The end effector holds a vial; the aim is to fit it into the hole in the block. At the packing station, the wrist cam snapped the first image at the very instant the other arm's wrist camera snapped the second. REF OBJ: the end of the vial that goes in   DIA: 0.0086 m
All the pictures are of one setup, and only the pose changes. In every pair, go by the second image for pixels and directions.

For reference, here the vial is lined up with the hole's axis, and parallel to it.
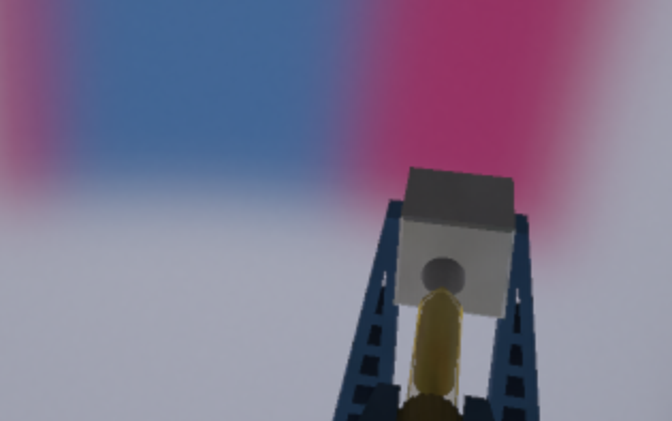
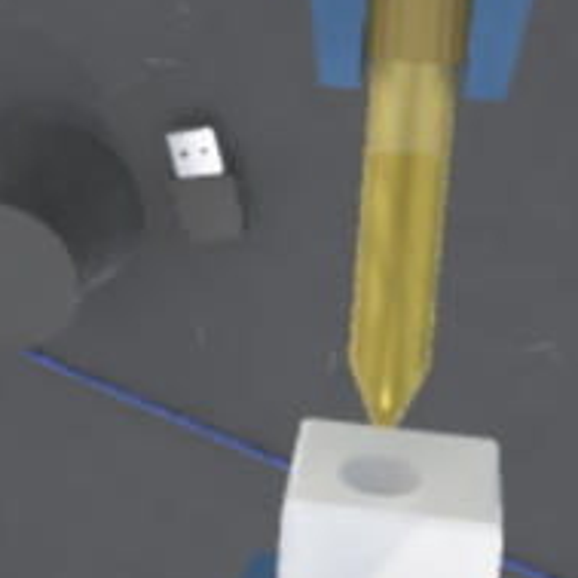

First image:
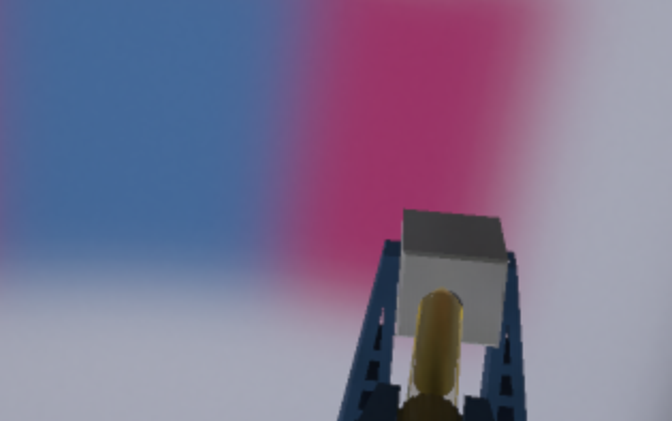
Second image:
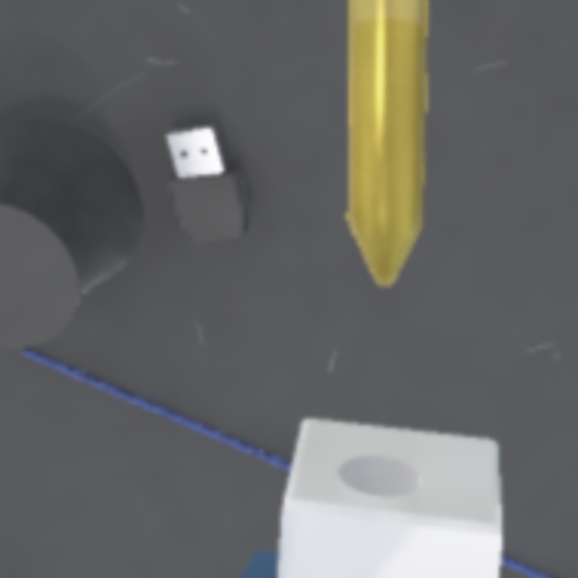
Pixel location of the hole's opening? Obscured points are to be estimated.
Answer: (379, 475)
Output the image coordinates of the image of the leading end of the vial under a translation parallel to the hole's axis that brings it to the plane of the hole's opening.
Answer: (373, 423)
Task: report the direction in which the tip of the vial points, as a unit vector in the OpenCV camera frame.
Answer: [0.03, 0.94, 0.33]

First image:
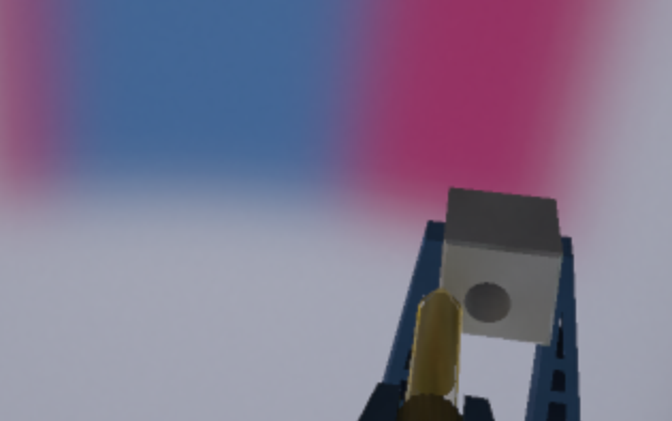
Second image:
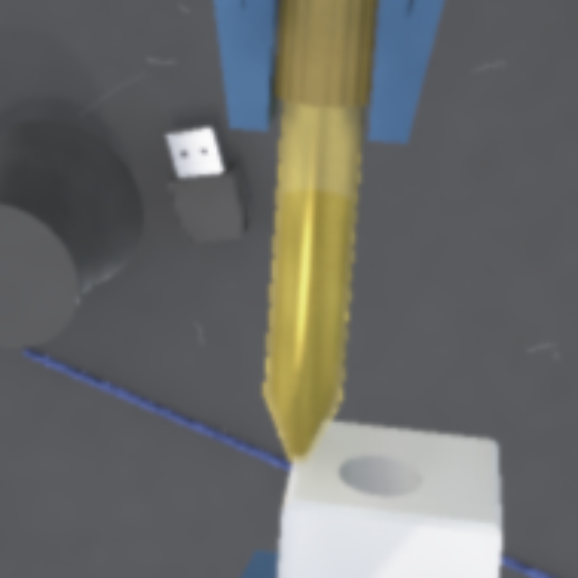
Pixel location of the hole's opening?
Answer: (379, 475)
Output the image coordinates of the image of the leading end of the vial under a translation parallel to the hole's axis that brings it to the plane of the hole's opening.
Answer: (298, 460)
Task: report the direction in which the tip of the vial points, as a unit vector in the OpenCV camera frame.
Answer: [-0.05, 0.97, 0.26]
